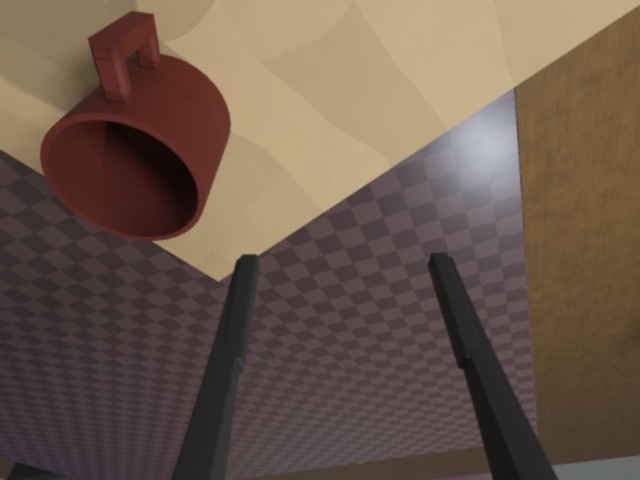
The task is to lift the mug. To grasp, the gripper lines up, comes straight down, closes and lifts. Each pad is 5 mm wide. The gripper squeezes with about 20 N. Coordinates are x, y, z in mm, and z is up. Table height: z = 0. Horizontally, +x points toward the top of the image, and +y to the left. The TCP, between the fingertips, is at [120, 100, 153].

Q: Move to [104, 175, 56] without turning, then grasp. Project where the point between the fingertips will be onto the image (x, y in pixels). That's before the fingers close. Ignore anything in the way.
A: [213, 162]

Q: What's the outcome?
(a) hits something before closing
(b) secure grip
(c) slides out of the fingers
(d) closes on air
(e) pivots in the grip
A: b

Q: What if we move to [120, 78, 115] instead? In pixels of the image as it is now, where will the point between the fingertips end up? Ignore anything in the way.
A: [385, 199]

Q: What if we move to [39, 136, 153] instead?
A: [271, 360]

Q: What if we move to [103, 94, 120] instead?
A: [350, 234]

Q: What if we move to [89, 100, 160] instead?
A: [341, 319]

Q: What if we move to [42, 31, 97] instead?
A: [438, 277]

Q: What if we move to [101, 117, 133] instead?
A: [304, 255]

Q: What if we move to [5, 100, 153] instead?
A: [335, 387]
